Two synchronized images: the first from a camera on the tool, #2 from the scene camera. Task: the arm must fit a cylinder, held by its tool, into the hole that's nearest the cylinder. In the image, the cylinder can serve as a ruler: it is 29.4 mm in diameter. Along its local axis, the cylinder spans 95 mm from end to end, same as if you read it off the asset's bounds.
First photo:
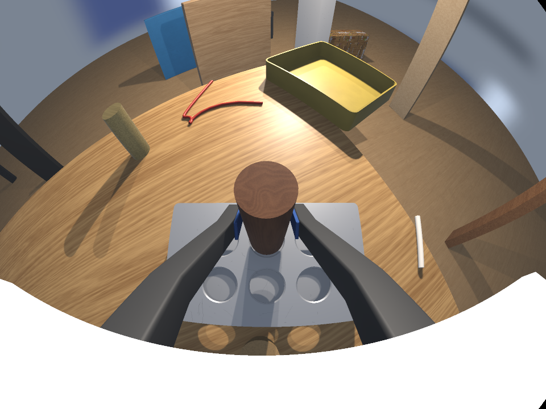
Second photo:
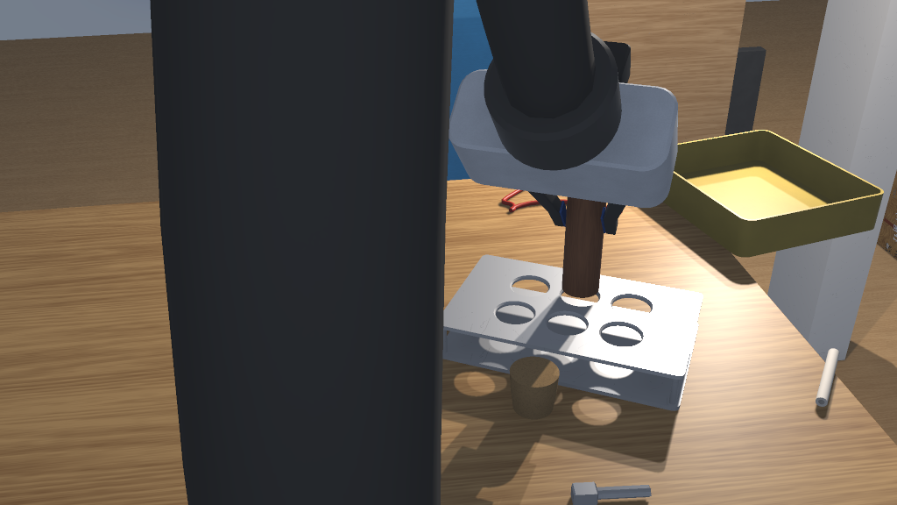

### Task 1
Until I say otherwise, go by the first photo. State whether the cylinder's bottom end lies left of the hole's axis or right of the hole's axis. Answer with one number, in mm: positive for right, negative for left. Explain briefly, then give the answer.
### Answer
Bottom at [266, 238], hole at [266, 239]
Gap along the axis ≈ 7.1 mm
Pushed straight in, it lands at [266, 240]
Its miss has a component of 0.1 px left
Scale that way ≈ 1.11 px/mm
Offset = 0.1 / 1.11 = 0.1 mm
Final answer: -0.1
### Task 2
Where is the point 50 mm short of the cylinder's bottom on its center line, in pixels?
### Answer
[266, 220]
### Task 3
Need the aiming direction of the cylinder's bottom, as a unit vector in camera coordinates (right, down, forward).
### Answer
[0.00, 0.39, 0.92]
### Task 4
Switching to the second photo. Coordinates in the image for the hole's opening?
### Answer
[579, 295]
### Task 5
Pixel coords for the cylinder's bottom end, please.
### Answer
[580, 288]
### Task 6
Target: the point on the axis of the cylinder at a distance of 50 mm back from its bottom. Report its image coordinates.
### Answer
[584, 233]
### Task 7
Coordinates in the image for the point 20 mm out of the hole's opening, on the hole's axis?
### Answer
[581, 273]
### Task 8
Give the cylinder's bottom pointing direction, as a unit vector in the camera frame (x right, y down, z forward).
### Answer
[0.02, 0.87, 0.50]
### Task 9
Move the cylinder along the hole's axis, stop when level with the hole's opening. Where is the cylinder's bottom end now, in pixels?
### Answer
[579, 295]
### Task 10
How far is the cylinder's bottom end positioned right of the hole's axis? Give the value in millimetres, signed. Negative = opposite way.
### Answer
-0.2
